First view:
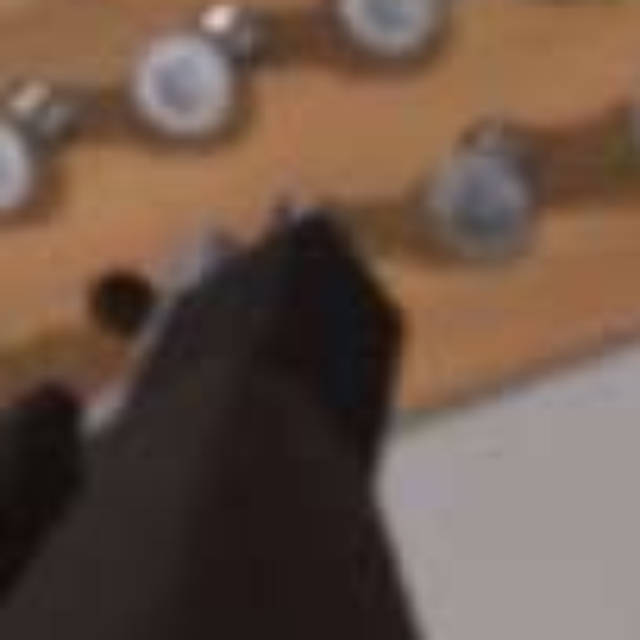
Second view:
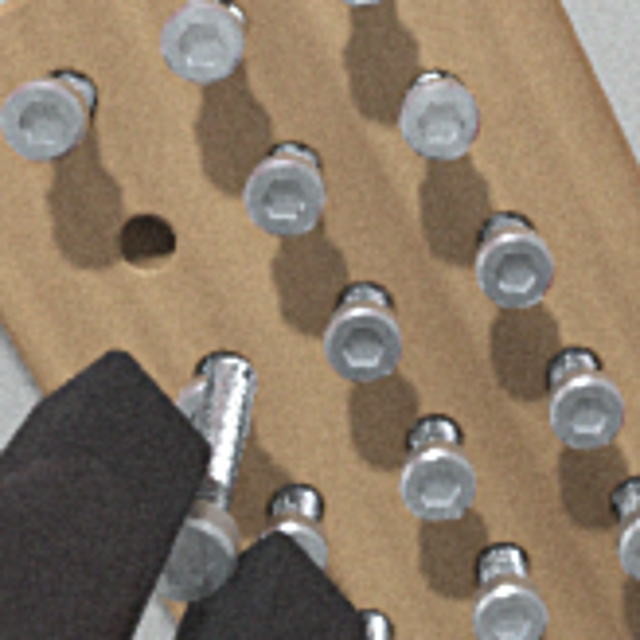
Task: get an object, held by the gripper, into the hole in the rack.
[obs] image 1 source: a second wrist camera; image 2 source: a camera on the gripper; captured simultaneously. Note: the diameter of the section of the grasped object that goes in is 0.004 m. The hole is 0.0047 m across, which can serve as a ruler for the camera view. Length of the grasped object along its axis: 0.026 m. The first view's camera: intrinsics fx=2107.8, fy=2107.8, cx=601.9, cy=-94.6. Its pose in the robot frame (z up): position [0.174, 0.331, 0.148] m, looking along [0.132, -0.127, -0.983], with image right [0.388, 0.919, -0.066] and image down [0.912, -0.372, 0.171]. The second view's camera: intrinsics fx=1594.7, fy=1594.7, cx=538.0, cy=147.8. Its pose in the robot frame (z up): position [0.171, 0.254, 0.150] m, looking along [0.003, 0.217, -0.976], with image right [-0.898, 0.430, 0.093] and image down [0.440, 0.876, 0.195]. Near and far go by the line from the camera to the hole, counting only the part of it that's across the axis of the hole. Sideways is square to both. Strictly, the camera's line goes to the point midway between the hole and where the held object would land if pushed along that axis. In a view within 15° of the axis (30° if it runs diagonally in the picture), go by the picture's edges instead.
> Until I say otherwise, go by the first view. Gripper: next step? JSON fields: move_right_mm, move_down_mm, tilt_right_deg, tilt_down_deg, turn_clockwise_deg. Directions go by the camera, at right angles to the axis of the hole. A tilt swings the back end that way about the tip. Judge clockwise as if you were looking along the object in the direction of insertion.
{"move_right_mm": -8.7, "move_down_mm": 7.3, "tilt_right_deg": -7, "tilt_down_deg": -2, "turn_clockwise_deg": 0}
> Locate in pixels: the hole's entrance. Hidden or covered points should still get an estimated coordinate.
x=124, y=306
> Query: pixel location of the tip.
x=212, y=256
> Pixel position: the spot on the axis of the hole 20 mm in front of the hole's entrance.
x=20, y=435
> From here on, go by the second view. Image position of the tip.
x=232, y=379
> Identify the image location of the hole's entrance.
x=146, y=244
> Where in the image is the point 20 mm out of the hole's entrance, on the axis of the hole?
x=104, y=316
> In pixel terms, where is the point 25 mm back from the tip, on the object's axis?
x=186, y=558
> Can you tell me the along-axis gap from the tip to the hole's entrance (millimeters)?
10.5 mm
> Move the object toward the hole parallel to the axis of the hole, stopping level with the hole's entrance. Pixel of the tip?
x=244, y=337
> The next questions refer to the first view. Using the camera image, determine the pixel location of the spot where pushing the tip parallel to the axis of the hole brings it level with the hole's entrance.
x=252, y=201
